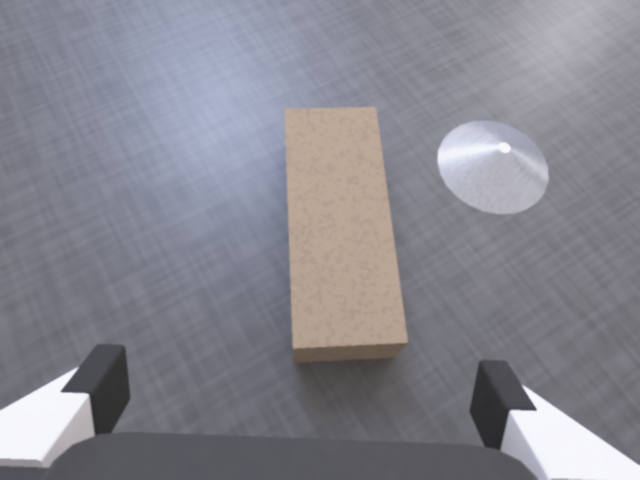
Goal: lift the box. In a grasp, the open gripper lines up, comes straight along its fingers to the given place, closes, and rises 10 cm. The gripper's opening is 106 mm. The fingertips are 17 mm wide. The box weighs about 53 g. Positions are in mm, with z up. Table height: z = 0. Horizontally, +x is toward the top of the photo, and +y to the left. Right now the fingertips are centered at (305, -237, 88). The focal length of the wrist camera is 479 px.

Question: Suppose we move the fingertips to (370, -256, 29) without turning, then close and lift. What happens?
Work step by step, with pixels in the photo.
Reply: Open fingertips: (231, 255) and (452, 265)
Their height above the table: 29 mm
Way in: clear.
The fingers overlap it by 14 mm from their tips.
Width at the pads: 51 mm
Once gripped, the pads press on it about 5° from head-on.
Weight: about 53 g
Center of mass: (337, 227)
The pads can hold that.
Answer: It's held firmly, and lifts cleanly.

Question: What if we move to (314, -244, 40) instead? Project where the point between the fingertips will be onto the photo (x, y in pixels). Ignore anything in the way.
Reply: (319, 376)

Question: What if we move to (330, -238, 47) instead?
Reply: (304, 332)

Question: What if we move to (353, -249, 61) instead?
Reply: (333, 269)

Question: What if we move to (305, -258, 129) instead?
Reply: (395, 352)

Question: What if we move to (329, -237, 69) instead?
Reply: (303, 320)

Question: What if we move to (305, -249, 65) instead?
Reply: (335, 390)

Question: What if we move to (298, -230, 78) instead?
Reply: (279, 408)
